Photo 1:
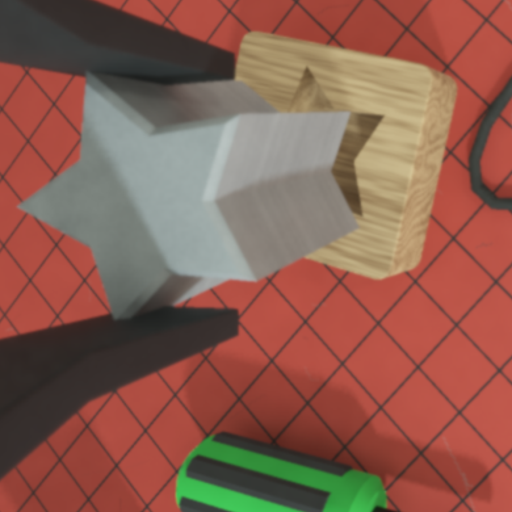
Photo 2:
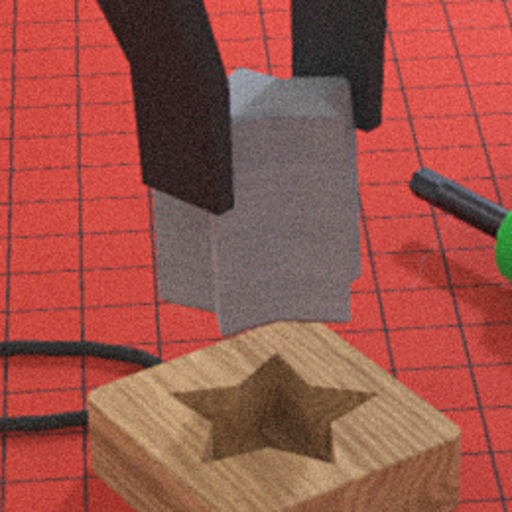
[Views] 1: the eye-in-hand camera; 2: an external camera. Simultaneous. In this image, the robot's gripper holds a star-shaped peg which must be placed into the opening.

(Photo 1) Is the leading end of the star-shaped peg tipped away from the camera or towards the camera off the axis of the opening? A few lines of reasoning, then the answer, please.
If it were straight, the star-shaped peg would be seen about 37° from end-on
It's seen about 29° from end-on
Its back end leans 37 - 29 = 8° towards the camera, so its leading end points away from the camera
Final answer: away

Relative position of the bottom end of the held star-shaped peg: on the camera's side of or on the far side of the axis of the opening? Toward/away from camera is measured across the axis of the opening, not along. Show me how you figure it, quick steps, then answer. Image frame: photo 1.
Photo 1: leading end at [282, 172], opening at [312, 150]
Photo 2: leading end at [268, 303], opening at [272, 412]
Let g be the gap along the axis, d the offset away from photo 1's camera, and s the offset downward in photo 1
s ≈ 5.9 mm
In photo 1 it looks 6.4 mm out along the axis: 0.56 g + 0.83 d - 0.02 s = 6.4
In photo 2 it looks 22.9 mm out along the axis: 0.83 g - 0.41 d + 0.37 s = 22.9
Solving: g = 21.6 mm, d = -6.7 mm
Final answer: camera's side

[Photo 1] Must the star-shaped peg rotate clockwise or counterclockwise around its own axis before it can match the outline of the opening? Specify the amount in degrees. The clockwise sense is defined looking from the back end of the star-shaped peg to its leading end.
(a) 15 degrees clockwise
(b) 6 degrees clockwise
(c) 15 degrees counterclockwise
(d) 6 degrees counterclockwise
a

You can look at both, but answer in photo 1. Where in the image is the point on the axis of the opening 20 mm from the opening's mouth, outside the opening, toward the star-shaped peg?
[263, 146]

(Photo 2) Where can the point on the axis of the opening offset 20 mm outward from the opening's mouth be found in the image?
[269, 331]

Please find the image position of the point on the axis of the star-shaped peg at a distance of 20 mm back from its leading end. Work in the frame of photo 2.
[264, 212]

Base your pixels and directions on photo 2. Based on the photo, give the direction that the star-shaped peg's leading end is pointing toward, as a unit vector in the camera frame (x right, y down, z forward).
[0.03, 0.95, 0.32]

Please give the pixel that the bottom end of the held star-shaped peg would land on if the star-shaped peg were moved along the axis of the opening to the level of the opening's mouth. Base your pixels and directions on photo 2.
[270, 389]

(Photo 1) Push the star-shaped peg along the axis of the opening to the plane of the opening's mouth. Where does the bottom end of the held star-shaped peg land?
[333, 173]

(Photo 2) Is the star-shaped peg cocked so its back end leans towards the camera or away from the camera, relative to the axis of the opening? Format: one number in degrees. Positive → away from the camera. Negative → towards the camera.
11

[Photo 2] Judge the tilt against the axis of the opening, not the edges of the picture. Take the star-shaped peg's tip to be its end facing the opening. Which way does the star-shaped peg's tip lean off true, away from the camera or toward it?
Toward

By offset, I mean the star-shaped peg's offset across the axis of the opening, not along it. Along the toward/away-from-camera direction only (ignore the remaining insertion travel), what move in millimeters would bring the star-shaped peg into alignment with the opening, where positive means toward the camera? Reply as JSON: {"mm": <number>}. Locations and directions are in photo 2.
{"mm": 9.0}

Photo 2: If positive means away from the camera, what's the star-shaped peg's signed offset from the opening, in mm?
+9.0 mm
